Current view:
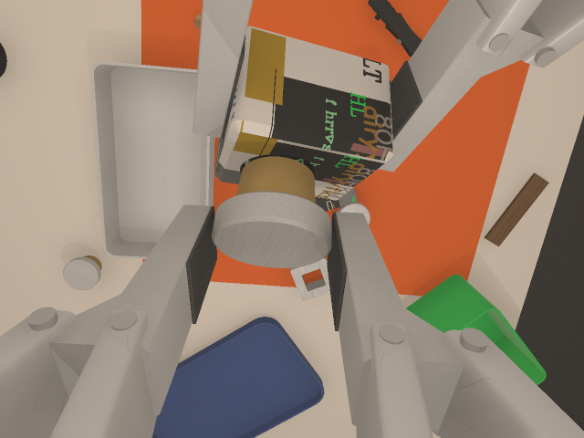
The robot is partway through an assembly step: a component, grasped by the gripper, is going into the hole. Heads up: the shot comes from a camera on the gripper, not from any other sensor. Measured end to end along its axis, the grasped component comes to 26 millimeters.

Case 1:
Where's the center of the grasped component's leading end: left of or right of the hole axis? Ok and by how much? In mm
0.1 mm left
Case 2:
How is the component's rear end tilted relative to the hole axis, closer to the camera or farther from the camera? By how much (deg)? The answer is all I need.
9.7° closer
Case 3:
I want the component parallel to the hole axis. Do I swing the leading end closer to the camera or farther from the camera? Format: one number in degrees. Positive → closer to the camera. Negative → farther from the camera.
9.7
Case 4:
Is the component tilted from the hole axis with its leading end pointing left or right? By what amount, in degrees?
2.1° right
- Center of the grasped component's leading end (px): (278, 179)
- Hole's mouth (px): (278, 173)
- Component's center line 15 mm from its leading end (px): (274, 217)
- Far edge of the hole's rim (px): (277, 188)
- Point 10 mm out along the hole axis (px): (277, 199)
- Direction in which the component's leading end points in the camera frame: [0.08, -0.87, 0.48]
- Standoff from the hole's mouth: 2.3 mm
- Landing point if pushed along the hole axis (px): (278, 172)
